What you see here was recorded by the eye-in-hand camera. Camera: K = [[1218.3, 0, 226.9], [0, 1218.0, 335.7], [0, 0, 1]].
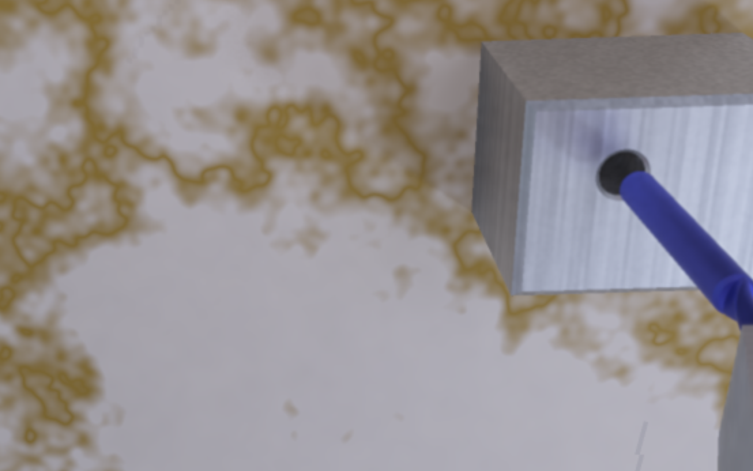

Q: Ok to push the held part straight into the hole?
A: Yes. It's lined up and straight, so guide it straight in.
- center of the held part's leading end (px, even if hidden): (637, 187)
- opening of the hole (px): (623, 175)
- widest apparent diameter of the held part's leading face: 31 px
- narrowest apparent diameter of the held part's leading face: 26 px
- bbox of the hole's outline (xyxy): [599, 153, 646, 196]
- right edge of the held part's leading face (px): (651, 187)
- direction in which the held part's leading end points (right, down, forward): [0.00, -0.44, 0.90]
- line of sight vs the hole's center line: 26°
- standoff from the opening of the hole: 0.4 cm
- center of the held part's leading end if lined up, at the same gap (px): (633, 187)
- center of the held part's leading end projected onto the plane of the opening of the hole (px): (626, 175)
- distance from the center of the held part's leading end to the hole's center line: 0.0 cm
